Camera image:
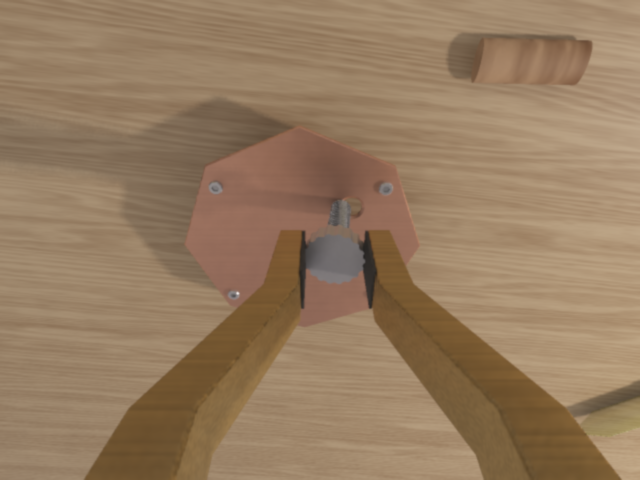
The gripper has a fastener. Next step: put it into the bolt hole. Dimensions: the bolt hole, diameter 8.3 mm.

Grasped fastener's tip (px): (340, 208)
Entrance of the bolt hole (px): (351, 208)
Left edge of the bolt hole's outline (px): (340, 209)
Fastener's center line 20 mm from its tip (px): (337, 236)
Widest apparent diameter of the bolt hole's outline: 21 px
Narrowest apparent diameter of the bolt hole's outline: 18 px
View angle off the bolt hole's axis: 29°
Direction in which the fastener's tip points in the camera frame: [0.11, -0.55, 0.83]
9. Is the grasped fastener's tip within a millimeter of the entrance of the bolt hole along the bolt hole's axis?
Yes
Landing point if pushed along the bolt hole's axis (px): (340, 207)
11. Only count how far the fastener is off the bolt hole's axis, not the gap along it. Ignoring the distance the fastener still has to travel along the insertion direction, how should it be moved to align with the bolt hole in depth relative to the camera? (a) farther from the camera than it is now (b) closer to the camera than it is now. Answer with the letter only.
a
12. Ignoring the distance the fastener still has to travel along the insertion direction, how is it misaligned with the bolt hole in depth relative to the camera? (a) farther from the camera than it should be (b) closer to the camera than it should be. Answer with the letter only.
b
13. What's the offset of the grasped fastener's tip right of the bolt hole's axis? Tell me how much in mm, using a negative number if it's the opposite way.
-4.0
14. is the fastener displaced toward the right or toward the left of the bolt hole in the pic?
toward the left
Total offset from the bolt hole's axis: 4.1 mm
